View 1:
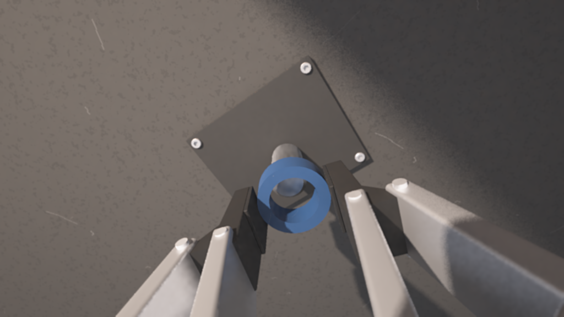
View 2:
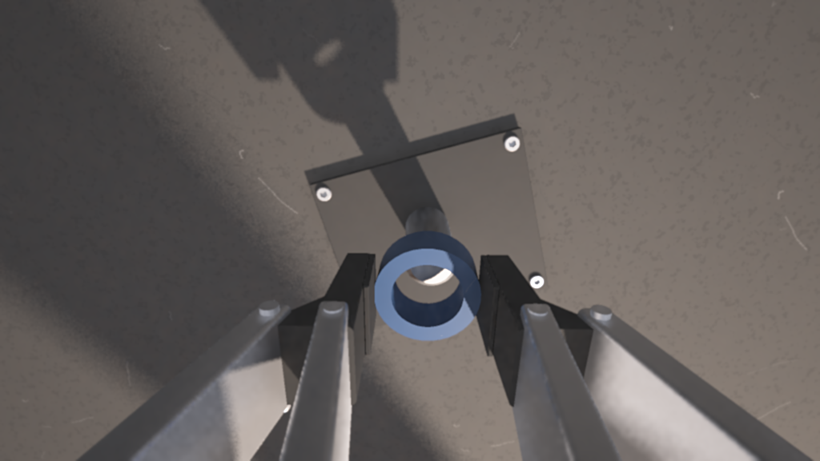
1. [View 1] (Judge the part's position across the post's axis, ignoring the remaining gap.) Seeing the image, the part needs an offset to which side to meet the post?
The left
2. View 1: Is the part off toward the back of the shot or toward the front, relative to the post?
Toward the front
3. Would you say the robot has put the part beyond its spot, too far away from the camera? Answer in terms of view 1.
No
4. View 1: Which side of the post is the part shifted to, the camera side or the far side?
The camera side, 1 mm.
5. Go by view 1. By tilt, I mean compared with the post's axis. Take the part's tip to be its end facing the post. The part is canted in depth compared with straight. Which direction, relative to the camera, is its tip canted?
Away from the camera
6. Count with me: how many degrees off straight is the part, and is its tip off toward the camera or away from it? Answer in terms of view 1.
3 degrees, away from the camera.
